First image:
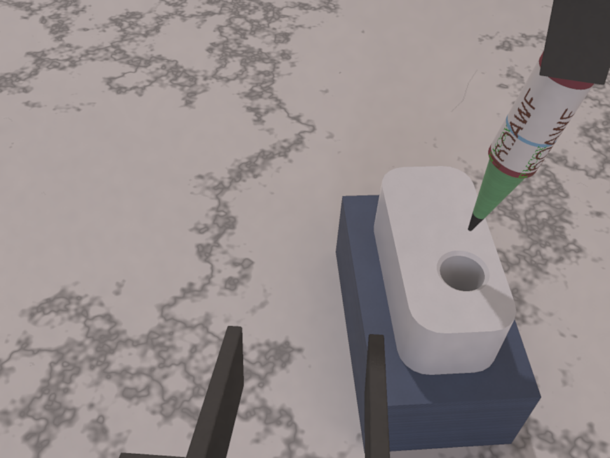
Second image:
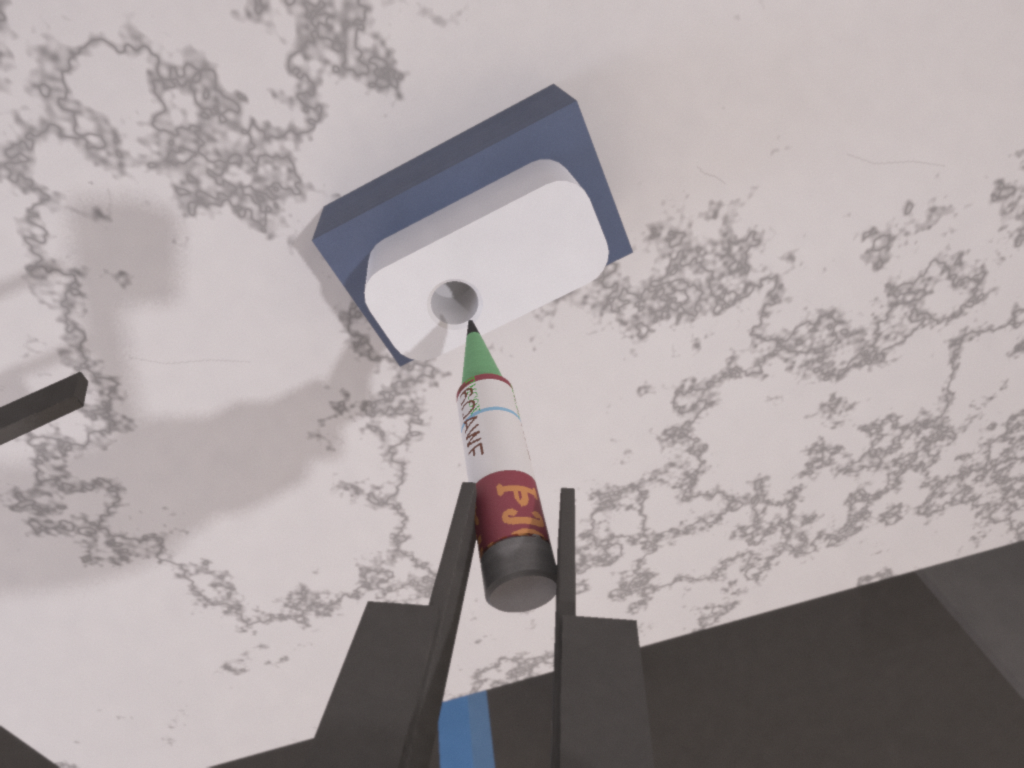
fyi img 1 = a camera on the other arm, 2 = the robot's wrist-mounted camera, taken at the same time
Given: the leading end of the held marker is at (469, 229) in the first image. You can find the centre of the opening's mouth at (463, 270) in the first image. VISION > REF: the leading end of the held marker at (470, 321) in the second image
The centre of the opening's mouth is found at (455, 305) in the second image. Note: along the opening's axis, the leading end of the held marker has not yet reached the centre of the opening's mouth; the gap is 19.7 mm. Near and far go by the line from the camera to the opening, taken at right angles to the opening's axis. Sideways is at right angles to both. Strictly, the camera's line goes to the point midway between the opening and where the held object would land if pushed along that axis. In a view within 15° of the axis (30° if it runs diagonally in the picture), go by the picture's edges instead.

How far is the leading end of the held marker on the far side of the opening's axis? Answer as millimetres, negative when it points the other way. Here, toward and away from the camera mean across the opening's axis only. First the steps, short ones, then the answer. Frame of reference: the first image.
The first image: leading end at (469, 229), opening at (463, 270)
The second image: leading end at (470, 321), opening at (455, 305)
Let g be the gap along the axis, d the offset away from the first image's camera, and s the offset to the right in the first image
s ≈ -2.8 mm
In the first image it looks 16.0 mm out along the axis: 0.65 g + 0.76 d + 0.01 s = 16.0
In the second image it looks 4.6 mm across the axis (right is positive): 0.99 d - 0.13 s = 4.6
Solving: g = 19.7 mm, d = 4.3 mm
Final answer: 4.3
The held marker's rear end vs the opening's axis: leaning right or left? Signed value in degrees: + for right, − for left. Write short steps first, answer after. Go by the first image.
Leading end at (469, 229)
50 mm back along its center line: (527, 135)
If it were straight, that would be at (503, 130)
The difference has a component of 23.8 px right
At about 3.11 px/mm, that's 23.8 / 3.11 = 7.7 mm
Its rear end leans asin(7.7 / 50) = 9° that way, so its leading end points left
Final answer: 9
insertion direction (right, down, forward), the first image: [-0.04, 0.66, 0.75]
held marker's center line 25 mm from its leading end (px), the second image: (479, 366)
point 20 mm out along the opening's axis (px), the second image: (458, 329)
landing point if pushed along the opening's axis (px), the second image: (466, 298)
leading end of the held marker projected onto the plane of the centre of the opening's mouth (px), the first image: (459, 261)
